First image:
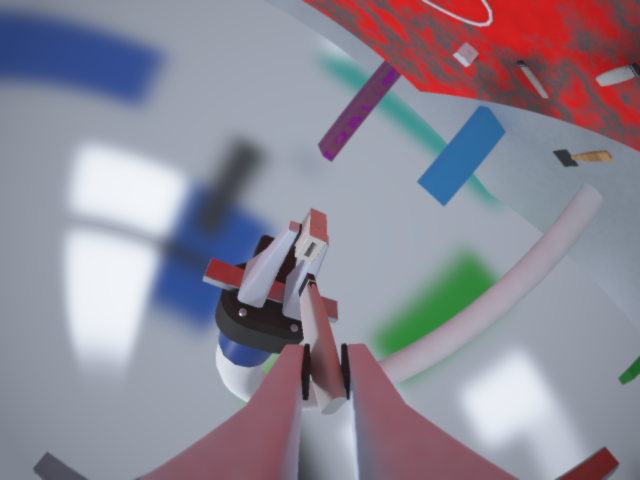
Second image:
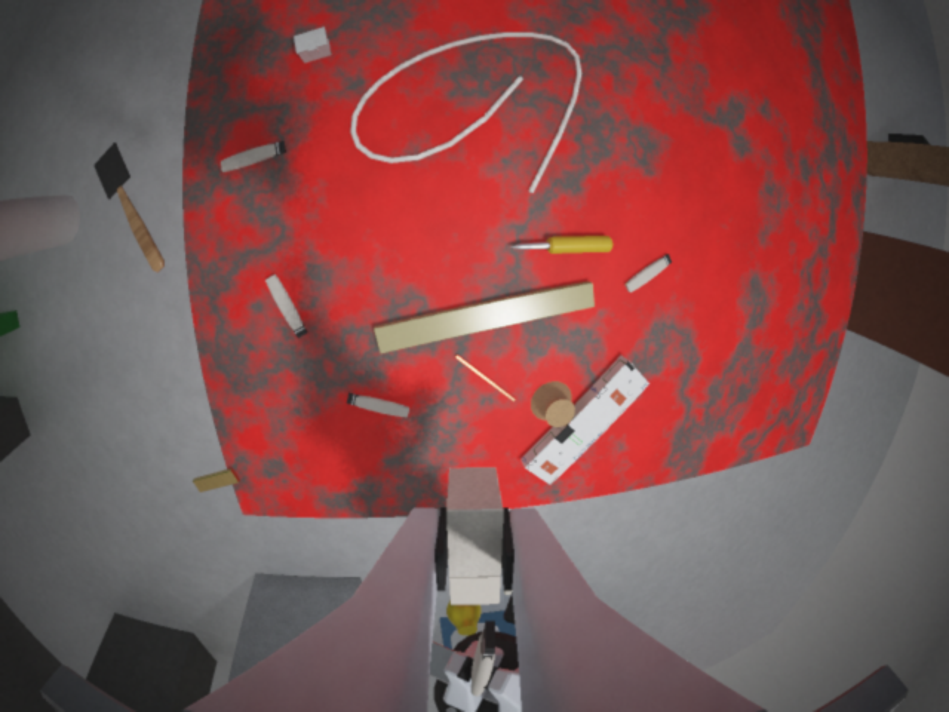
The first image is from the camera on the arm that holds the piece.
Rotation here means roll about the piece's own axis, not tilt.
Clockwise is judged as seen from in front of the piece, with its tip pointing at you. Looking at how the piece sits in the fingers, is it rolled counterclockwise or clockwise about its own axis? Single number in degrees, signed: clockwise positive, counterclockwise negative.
-26
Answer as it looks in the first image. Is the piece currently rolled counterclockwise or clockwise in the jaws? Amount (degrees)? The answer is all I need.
26 degrees clockwise
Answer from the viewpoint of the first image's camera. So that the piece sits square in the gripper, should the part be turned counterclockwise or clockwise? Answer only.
Counterclockwise
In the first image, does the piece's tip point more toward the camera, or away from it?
Away
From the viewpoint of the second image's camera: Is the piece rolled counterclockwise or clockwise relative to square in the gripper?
Counterclockwise
